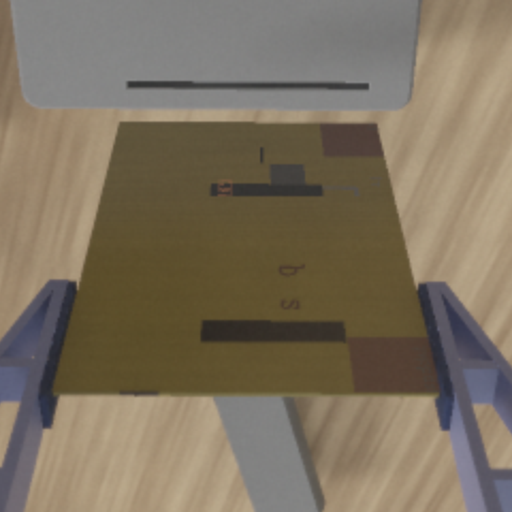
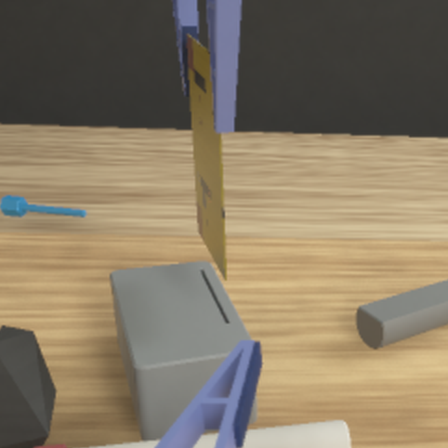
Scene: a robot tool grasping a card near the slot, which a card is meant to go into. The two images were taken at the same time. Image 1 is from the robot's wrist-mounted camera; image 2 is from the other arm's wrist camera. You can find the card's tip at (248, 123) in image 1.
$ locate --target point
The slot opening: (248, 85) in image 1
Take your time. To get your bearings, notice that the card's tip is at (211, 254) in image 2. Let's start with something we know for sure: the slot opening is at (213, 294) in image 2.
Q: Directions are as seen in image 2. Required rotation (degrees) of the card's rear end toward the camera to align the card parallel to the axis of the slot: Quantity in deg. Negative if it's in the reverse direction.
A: 0
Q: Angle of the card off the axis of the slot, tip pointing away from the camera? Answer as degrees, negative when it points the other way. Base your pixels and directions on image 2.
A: 0
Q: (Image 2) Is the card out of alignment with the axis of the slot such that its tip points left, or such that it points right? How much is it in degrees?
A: 0°
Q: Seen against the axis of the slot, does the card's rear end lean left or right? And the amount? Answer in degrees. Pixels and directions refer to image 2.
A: 0°
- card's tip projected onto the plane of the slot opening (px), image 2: (213, 294)
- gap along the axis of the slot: 19 mm
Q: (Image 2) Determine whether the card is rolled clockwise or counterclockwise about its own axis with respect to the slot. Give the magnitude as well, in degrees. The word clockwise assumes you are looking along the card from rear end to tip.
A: 0°
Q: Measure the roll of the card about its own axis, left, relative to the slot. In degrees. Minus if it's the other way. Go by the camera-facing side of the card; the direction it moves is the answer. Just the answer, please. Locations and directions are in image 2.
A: 0
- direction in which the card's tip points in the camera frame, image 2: [-0.07, 0.87, 0.48]
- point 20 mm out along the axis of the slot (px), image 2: (211, 253)
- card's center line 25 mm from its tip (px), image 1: (247, 181)
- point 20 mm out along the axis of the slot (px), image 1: (248, 124)
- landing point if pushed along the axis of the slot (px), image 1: (248, 86)
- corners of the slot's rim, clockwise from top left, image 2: (199, 270), (202, 269), (229, 321), (225, 322)
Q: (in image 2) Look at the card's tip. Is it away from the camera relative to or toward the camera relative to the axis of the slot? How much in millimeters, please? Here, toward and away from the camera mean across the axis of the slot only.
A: 0 mm
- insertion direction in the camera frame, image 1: [0.00, -0.55, 0.84]
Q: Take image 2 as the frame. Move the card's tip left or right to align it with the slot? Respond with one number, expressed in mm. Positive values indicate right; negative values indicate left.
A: 0
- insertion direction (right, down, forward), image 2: [-0.07, 0.87, 0.48]
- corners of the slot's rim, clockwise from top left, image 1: (130, 81), (366, 83), (365, 89), (130, 88)
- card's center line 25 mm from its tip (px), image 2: (208, 199)
